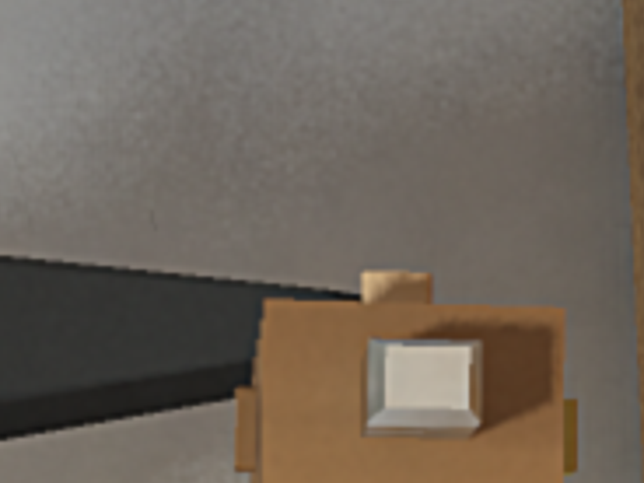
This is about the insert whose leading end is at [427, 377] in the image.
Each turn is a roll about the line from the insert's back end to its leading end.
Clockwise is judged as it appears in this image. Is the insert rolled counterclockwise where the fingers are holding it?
No
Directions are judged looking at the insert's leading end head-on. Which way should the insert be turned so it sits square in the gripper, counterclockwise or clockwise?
Counterclockwise
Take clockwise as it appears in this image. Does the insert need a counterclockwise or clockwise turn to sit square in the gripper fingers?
Counterclockwise
